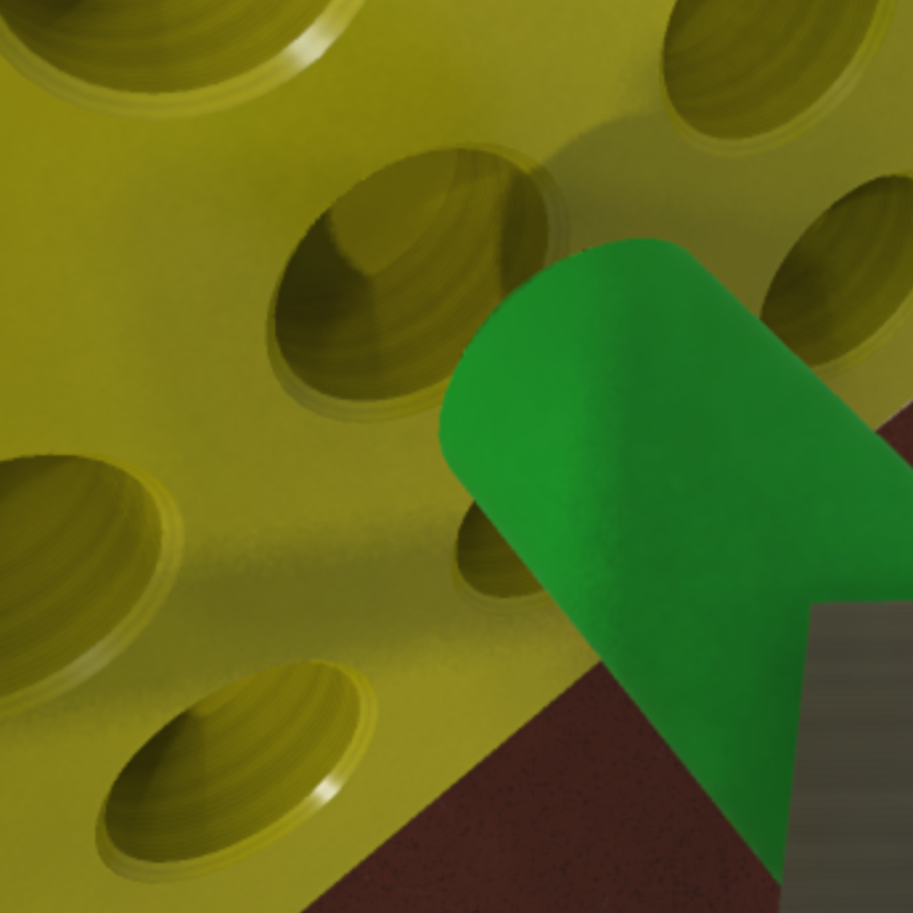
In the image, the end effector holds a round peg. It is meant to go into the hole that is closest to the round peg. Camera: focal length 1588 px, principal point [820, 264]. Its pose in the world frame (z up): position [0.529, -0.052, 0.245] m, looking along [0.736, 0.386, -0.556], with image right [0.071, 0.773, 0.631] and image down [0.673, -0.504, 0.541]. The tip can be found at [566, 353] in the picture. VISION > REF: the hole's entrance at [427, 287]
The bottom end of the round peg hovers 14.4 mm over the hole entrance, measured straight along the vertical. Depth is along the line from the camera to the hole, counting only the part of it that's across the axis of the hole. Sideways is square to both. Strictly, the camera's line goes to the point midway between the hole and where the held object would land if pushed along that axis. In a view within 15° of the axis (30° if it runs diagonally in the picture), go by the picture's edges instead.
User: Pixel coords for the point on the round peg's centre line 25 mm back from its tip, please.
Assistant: [766, 572]
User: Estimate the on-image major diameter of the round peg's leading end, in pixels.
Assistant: 267 px
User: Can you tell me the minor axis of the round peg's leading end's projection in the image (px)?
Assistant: 154 px
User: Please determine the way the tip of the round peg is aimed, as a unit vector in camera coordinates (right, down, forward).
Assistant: [-0.63, -0.57, 0.52]
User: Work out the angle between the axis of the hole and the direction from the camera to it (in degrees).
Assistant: 47 degrees
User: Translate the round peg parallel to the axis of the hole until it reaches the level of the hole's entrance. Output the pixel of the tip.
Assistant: [471, 253]
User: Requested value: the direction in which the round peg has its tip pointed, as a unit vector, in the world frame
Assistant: [-0.05, 0.00, -1.00]
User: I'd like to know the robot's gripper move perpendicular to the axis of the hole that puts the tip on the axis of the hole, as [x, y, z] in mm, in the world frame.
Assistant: [0.8, -4.5, 0.0]
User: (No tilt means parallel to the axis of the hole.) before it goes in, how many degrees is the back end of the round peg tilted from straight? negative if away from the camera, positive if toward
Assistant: -3°
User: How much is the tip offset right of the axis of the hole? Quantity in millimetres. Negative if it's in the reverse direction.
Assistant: +4.5
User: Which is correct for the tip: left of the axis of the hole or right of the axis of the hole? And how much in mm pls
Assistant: Right, 4.5 mm
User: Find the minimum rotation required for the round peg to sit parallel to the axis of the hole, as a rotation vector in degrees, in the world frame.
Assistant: [0, -3, 0]
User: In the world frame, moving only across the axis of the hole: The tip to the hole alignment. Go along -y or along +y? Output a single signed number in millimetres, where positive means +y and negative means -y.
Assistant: -4.5
